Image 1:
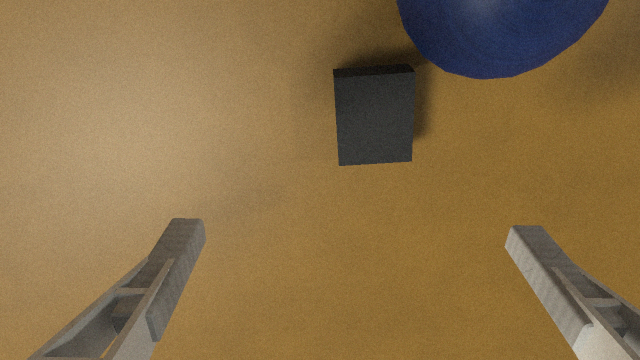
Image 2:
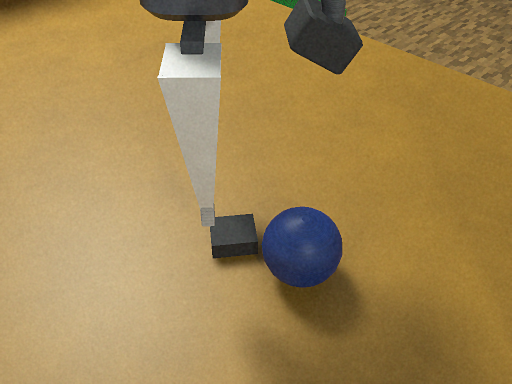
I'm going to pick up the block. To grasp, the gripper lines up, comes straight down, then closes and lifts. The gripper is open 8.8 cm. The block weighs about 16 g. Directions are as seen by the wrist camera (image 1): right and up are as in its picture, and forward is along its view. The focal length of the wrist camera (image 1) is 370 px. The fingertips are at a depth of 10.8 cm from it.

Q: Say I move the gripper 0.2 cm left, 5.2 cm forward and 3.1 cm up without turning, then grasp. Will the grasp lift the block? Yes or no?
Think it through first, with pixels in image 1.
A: Open fingertips: [238, 141] and [442, 145]
Their height above the table: 0.8 cm
Way in: clear.
The fingers overlap it by 0.8 cm from their tips.
Width at the pads: 3.1 cm
Once gripped, the pads press on it about 5° from head-on.
Weight: about 16 g
Center of mass: [372, 115], 1.3 cm horizontally from the middle of where it's gripped
The pads can hold that.
Answer: Yes

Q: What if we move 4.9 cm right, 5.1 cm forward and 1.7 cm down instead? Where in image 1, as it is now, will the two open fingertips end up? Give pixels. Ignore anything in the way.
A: [355, 253] and [559, 258]

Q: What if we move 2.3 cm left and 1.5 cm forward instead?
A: [152, 223] and [415, 229]

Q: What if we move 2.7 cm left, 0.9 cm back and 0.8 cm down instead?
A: [93, 263] and [422, 271]
